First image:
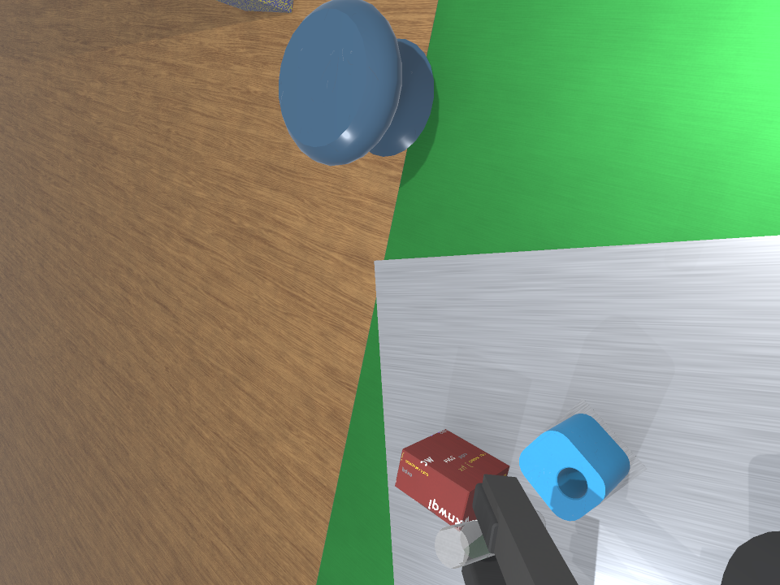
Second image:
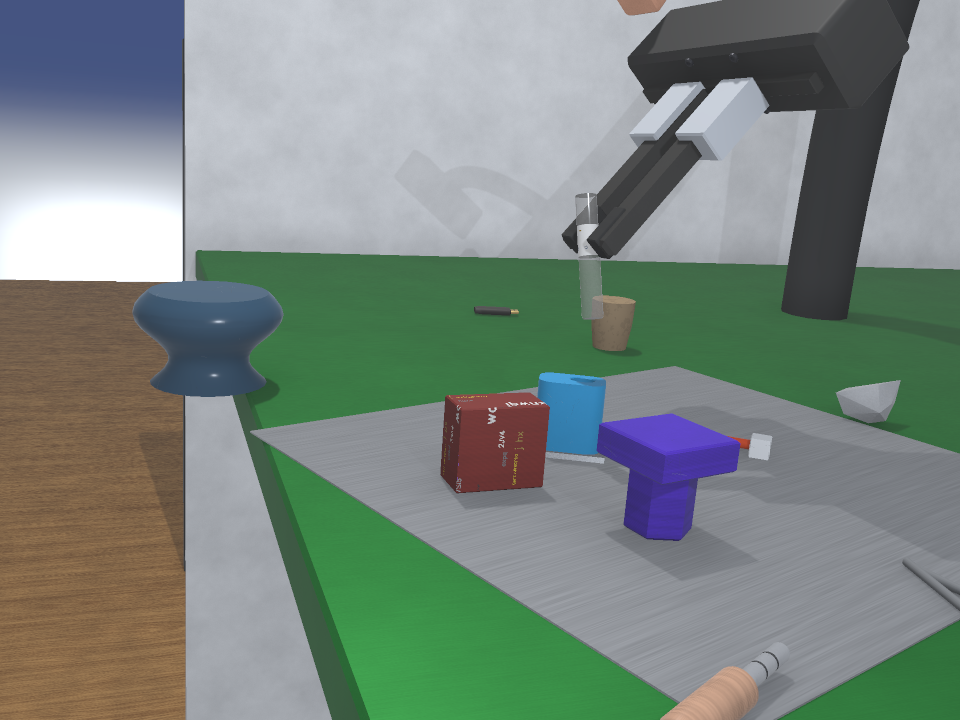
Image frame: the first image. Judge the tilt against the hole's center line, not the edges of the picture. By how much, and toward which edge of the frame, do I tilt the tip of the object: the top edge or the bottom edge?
15° toward the top edge
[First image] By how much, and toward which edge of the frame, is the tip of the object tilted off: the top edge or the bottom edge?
15° toward the bottom edge
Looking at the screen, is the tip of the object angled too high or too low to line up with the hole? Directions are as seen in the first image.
Too low
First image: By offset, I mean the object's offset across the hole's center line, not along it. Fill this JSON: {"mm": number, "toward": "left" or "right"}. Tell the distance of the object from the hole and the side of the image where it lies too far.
{"mm": 2.5, "toward": "left"}
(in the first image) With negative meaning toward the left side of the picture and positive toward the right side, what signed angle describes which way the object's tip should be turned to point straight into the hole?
+2°
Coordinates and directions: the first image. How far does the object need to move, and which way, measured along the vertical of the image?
5.4 mm toward the top
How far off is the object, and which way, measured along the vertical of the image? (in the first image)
5.4 mm toward the bottom
